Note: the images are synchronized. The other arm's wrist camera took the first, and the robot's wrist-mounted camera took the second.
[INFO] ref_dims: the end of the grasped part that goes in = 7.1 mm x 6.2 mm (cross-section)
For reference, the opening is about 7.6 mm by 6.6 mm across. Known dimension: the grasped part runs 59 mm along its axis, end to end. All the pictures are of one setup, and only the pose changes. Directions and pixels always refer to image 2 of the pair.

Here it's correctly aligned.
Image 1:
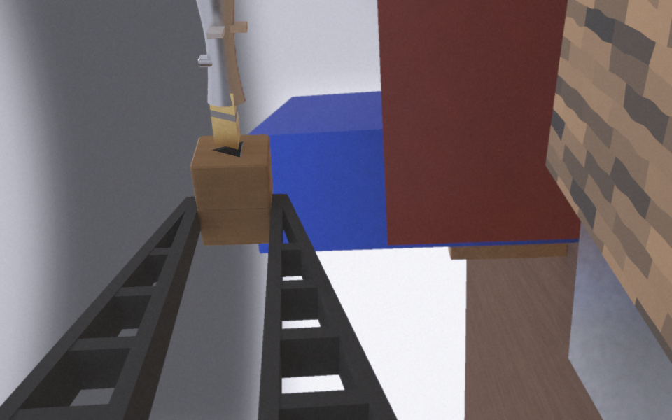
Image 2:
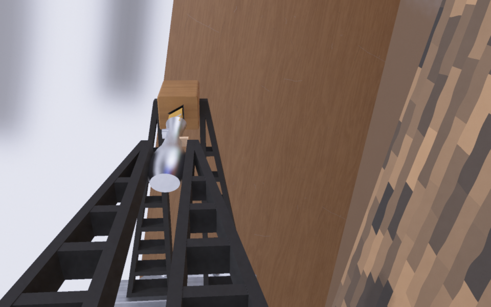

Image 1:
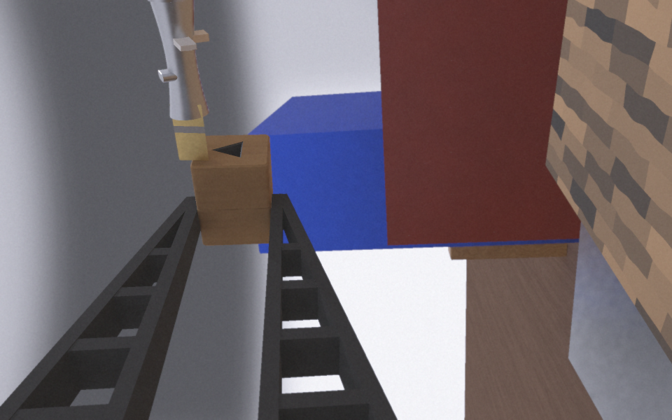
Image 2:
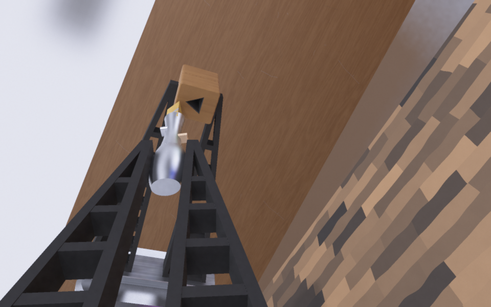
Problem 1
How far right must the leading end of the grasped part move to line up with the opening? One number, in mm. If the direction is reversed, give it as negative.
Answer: 8.8
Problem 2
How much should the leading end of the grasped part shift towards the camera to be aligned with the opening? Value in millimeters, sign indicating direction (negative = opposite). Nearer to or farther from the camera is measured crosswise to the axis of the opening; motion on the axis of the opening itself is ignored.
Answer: 2.7
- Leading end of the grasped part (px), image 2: (176, 108)
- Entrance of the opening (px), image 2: (196, 104)
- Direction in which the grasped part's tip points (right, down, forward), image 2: [-0.09, -0.54, 0.84]
